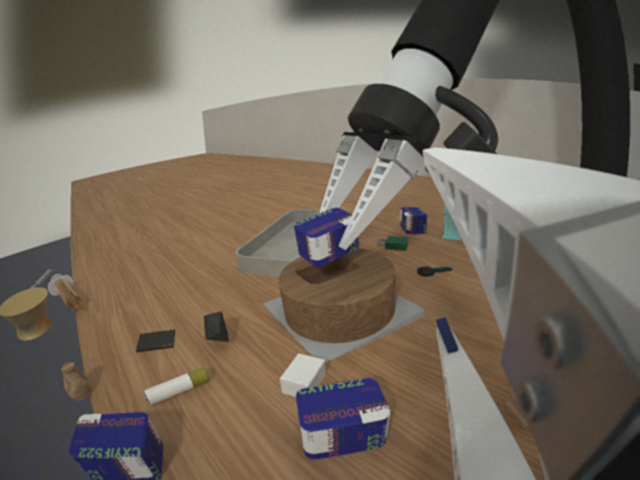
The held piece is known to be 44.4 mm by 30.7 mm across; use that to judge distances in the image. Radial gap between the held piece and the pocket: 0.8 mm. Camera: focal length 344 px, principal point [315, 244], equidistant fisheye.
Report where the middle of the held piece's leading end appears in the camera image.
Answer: [329, 250]
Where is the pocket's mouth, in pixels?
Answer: [328, 267]
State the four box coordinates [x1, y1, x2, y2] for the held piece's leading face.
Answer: [297, 234, 360, 268]
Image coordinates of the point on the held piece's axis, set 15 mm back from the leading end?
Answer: [327, 234]
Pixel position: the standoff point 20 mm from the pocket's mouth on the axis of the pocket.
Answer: [325, 245]
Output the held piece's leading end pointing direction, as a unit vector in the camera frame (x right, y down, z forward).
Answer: [0.12, 0.85, 0.51]
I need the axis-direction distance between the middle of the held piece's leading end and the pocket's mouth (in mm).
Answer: 14.5 mm
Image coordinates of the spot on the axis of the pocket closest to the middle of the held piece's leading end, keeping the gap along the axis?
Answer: [326, 251]
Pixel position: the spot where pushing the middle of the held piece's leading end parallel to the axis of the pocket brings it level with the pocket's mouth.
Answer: [330, 266]
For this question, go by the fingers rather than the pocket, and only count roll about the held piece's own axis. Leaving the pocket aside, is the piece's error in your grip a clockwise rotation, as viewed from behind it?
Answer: No
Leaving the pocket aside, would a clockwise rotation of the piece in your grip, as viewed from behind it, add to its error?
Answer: No
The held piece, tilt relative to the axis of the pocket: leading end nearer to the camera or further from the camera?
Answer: further
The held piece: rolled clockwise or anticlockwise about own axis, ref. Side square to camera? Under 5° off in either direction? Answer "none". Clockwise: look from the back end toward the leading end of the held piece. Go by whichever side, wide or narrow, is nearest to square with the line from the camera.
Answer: anticlockwise
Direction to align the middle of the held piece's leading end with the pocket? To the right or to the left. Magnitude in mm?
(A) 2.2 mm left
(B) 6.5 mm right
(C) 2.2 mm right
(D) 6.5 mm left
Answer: A
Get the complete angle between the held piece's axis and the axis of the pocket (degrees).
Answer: 8°
